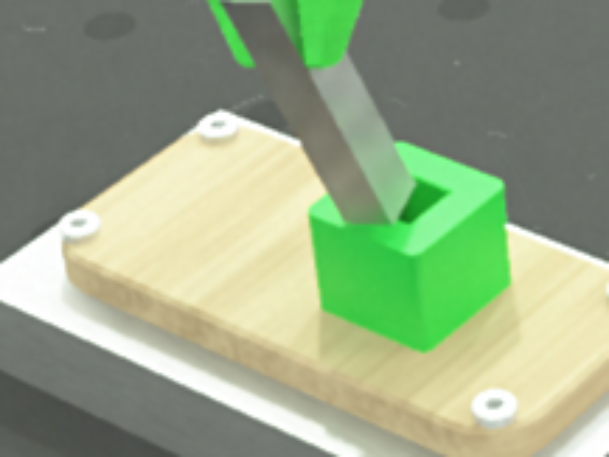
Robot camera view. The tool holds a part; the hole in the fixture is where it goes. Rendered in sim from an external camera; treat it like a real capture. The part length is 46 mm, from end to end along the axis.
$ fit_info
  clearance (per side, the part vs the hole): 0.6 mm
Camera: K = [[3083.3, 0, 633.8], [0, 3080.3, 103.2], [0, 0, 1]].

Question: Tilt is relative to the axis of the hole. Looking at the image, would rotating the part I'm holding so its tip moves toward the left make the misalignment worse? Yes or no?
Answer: No
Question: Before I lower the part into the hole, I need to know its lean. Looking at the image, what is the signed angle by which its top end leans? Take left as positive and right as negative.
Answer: 16.6°
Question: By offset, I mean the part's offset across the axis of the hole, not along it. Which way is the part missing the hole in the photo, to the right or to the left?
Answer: It's missing it to the left.
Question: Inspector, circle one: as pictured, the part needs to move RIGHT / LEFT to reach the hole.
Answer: Right
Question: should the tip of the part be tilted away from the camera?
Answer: no
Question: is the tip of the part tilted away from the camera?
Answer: yes
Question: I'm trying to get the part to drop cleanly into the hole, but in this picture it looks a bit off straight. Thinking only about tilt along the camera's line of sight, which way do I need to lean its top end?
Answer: Away from the camera
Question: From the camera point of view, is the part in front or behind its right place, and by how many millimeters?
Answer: In front, 3.6 mm
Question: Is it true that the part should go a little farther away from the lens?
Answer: Yes
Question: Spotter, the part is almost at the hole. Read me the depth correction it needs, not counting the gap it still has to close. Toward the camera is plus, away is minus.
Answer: -3.6 mm
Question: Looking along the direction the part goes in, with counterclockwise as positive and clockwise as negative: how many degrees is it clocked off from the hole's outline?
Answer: 13.0°
